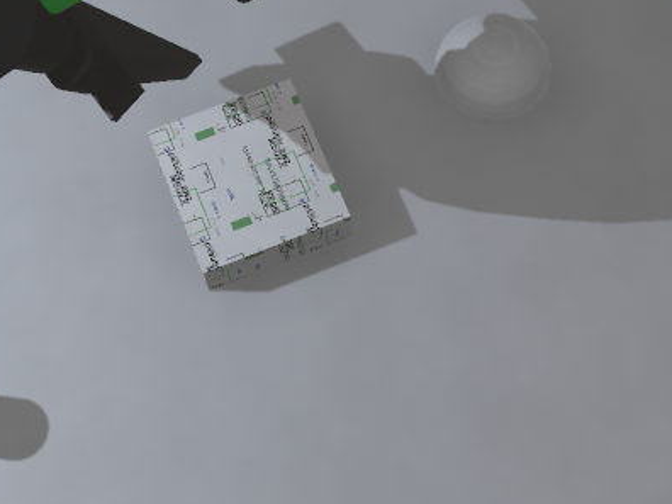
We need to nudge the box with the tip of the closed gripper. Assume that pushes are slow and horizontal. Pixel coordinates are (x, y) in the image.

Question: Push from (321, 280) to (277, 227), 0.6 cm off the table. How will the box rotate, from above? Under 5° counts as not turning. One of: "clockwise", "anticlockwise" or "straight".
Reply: straight
